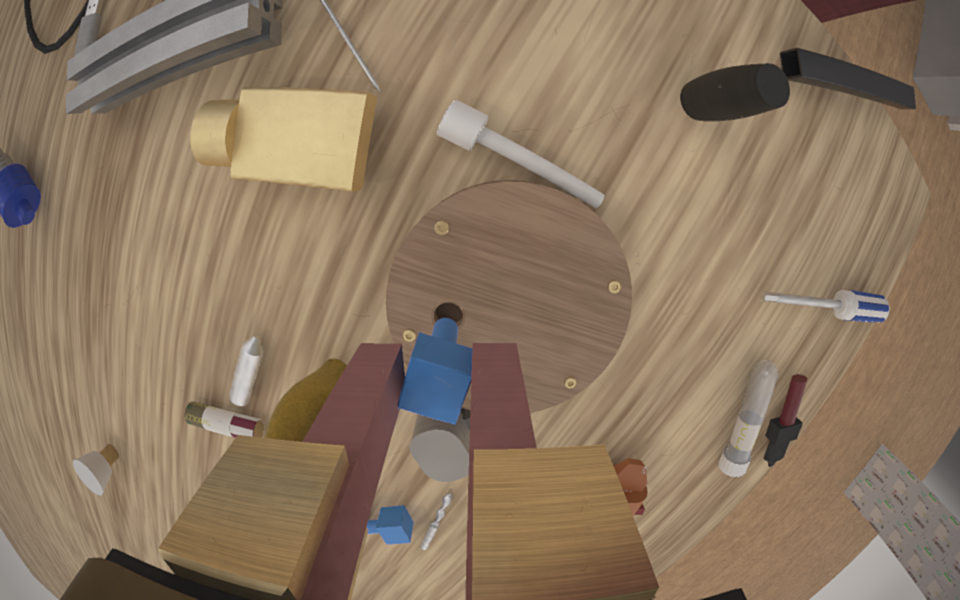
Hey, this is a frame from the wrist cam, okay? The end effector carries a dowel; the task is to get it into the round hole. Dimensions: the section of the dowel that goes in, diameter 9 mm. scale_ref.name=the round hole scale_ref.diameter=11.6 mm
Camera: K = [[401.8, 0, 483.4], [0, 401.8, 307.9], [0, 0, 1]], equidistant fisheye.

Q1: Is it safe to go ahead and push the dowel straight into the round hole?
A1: Yes. It's lined up and straight, so slide it straight in.
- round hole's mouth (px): (448, 317)
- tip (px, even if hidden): (446, 328)
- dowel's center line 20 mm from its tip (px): (441, 352)
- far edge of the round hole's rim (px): (445, 330)
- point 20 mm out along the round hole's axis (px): (444, 338)
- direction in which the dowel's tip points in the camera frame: [-0.01, -0.35, 0.94]
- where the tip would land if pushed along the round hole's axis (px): (448, 317)
